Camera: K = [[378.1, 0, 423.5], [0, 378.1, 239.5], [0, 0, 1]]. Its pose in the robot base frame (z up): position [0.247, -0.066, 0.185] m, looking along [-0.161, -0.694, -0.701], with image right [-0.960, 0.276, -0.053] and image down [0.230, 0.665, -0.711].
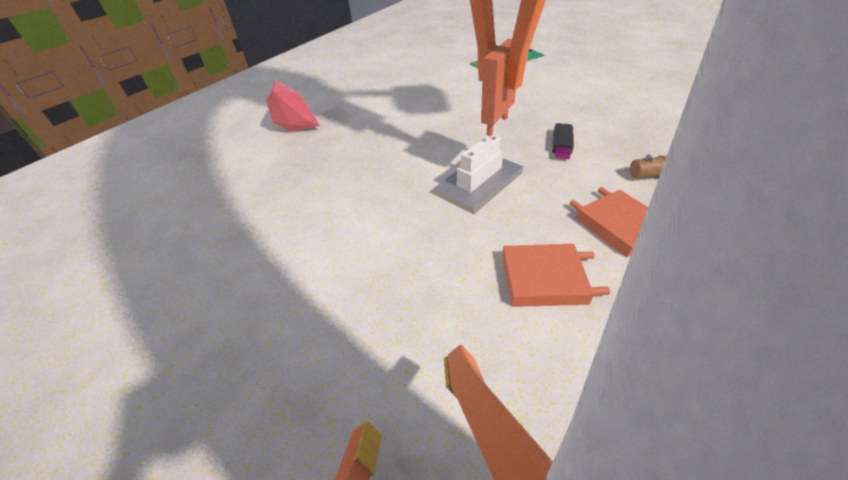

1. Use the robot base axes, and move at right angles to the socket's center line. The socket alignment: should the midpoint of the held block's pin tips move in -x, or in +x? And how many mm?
+x, 18 mm
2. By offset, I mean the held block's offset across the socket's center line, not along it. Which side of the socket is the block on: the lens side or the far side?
the far side
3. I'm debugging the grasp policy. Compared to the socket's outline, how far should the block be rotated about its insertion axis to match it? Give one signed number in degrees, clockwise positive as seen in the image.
11°
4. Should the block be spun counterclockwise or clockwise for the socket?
Clockwise
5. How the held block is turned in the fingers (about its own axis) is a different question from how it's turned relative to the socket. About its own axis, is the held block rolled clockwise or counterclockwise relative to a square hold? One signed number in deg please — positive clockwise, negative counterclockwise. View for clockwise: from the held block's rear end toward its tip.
-11
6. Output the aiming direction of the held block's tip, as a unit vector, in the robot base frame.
[-0.01, 0.01, -1.00]
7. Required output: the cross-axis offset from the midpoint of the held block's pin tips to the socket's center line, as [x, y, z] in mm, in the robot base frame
[17.6, 12.2, 0.0]
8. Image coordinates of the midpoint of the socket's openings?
(481, 145)
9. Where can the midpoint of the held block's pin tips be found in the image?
(497, 126)
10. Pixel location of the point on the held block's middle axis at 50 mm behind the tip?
(502, 58)
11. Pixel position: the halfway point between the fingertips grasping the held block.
(499, 83)
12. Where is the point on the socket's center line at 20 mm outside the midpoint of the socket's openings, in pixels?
(483, 120)
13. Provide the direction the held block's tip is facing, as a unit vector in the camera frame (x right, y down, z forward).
[0.07, 0.71, 0.70]
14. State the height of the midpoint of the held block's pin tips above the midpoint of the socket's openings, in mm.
6 mm
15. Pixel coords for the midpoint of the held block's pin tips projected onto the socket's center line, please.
(481, 138)
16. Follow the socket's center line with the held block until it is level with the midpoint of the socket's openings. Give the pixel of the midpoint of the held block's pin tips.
(496, 133)
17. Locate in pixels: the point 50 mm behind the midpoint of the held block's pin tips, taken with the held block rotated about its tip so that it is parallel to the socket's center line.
(503, 58)
